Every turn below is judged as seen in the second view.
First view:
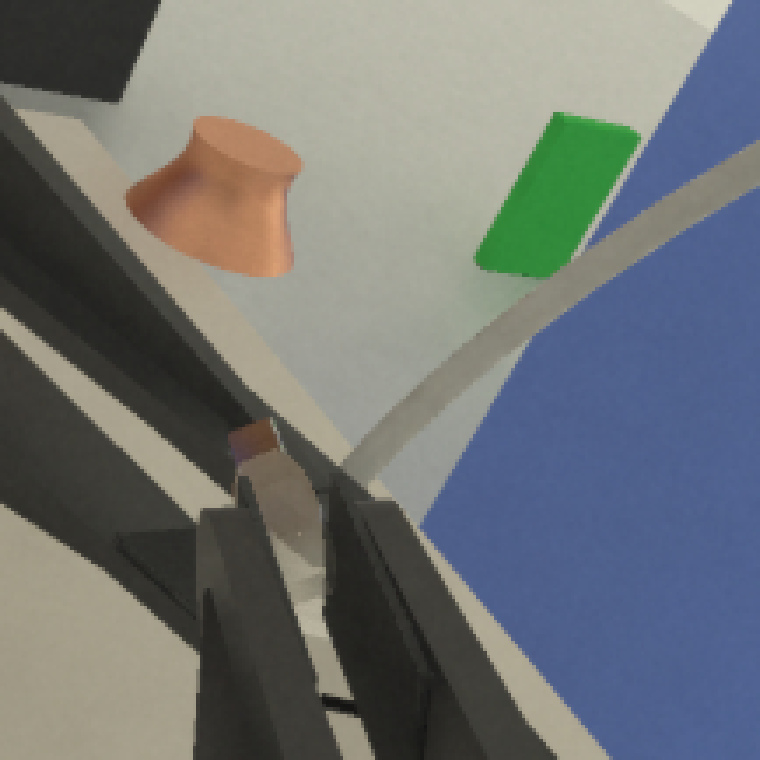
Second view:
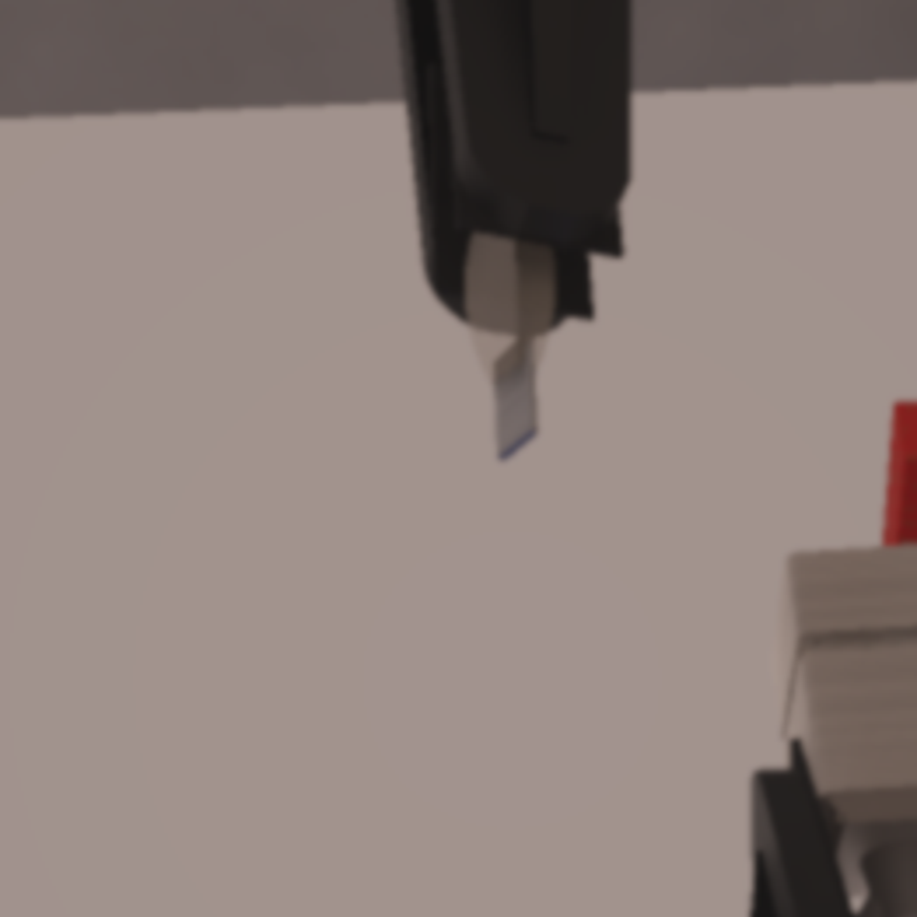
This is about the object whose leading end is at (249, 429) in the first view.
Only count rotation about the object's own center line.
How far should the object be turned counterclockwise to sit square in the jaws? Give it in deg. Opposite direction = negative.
22

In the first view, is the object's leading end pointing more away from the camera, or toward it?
away

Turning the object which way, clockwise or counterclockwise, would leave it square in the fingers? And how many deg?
counterclockwise, 22°

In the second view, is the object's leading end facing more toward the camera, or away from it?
toward
